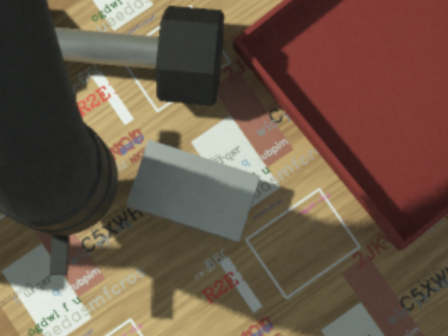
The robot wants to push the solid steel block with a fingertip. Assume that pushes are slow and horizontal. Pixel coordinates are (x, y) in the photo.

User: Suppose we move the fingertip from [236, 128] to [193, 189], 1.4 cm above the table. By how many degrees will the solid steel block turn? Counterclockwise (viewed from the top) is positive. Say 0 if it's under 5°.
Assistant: 0

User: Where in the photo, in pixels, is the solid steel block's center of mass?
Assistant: [194, 192]

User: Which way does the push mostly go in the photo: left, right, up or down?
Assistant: down
